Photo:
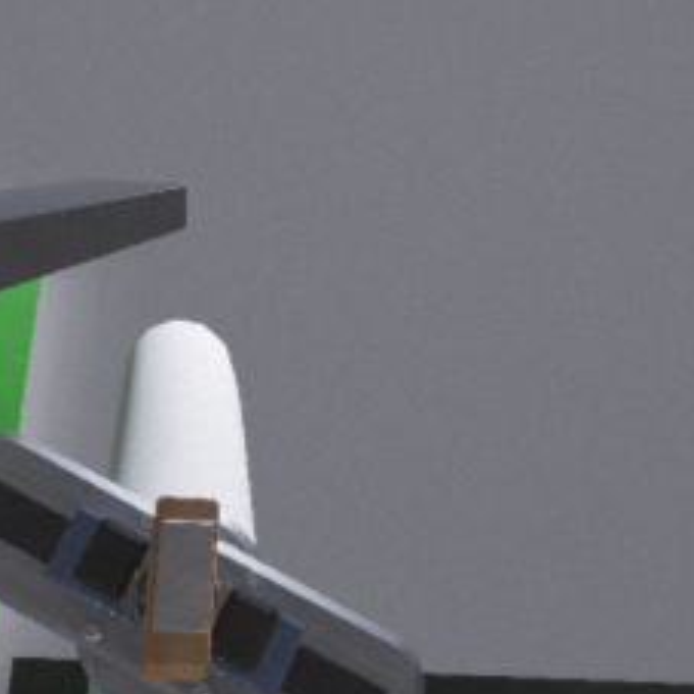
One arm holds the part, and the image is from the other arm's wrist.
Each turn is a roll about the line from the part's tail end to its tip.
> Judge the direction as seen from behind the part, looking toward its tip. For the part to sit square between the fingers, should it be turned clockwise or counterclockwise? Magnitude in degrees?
24 degrees counterclockwise
